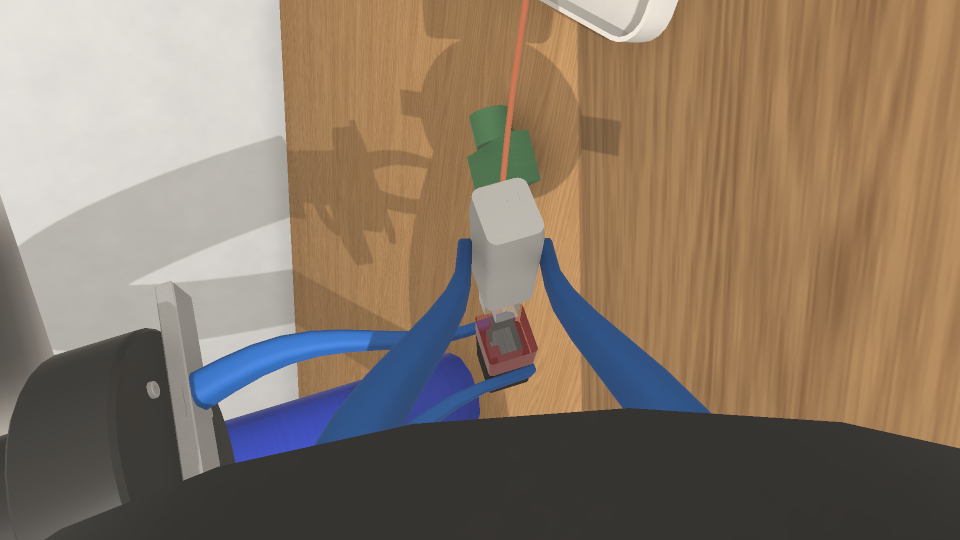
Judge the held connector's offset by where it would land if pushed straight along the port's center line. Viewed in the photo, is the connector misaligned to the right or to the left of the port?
Left
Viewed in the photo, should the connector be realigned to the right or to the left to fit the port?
Right
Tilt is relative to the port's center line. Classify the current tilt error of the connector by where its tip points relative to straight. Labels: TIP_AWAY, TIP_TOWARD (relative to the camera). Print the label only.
TIP_TOWARD
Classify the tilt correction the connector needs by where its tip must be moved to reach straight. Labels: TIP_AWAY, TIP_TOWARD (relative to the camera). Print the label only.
TIP_AWAY
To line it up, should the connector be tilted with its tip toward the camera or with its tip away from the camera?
Tilt it 2° with its tip away from the camera.
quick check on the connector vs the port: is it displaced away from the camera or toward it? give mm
away from the camera, 4 mm
